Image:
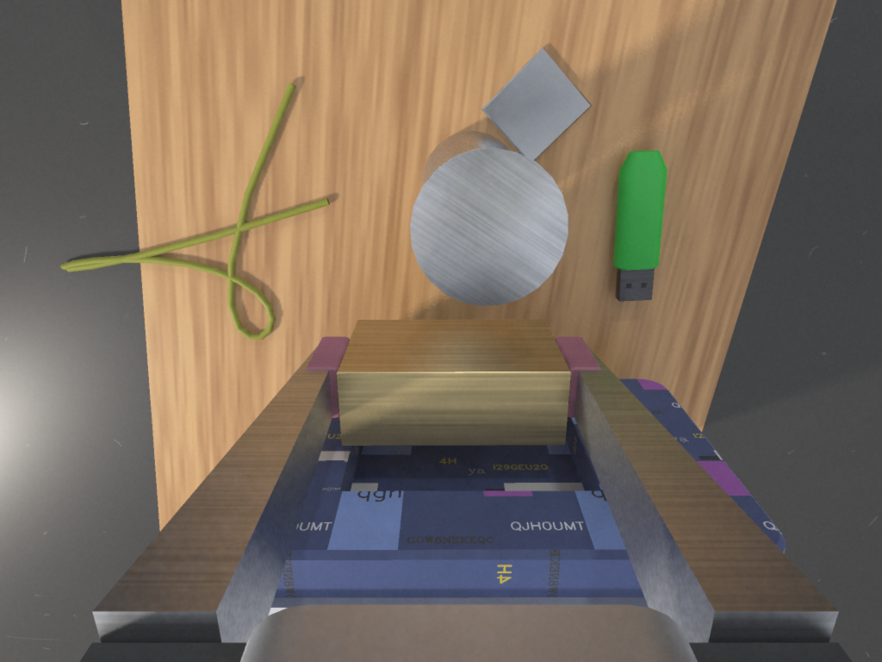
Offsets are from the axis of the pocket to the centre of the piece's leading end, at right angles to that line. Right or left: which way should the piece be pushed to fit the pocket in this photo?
It should be pushed to the right.

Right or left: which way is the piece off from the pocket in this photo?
It's off to the left.

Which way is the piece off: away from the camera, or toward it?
away
